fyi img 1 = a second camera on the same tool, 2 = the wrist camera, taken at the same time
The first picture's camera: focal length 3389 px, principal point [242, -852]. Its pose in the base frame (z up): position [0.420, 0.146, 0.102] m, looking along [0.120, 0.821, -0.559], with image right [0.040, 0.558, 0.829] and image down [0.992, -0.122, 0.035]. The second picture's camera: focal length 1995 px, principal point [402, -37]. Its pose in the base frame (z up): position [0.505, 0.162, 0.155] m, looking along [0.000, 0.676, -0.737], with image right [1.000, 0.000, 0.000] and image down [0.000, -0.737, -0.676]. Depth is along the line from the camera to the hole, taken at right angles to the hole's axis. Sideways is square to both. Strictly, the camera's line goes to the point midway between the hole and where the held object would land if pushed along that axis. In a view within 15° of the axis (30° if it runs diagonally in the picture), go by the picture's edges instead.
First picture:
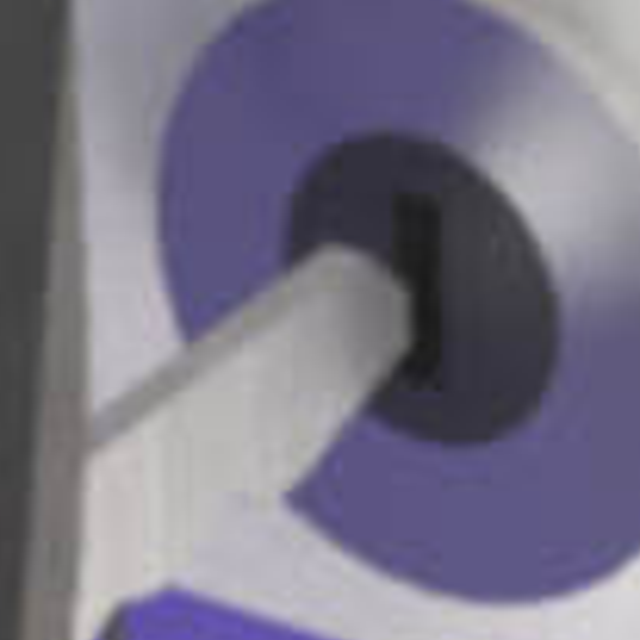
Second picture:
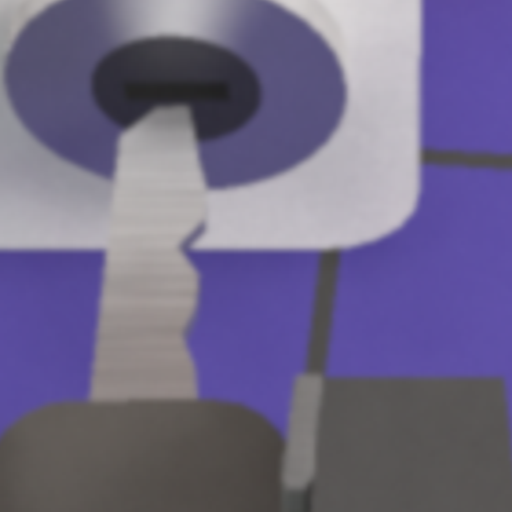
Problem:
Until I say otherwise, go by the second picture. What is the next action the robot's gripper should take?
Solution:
It's lined up and straight, so slide it straight in.
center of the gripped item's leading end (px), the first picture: [388, 312]
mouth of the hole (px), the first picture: [418, 289]
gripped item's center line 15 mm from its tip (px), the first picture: [187, 468]
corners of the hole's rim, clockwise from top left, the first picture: [390, 188], [439, 200], [446, 390], [397, 376]
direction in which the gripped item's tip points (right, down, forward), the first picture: [0.56, -0.12, 0.82]
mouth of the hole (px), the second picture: [176, 90]
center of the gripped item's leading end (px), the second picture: [174, 114]
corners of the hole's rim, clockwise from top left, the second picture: [122, 81], [228, 81], [230, 100], [125, 100]
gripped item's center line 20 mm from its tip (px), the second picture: [154, 327]
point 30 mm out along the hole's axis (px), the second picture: [144, 417]
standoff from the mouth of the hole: 2.5 mm
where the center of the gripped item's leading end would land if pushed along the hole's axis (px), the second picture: [176, 90]
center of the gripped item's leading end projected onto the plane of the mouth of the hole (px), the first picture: [418, 289]
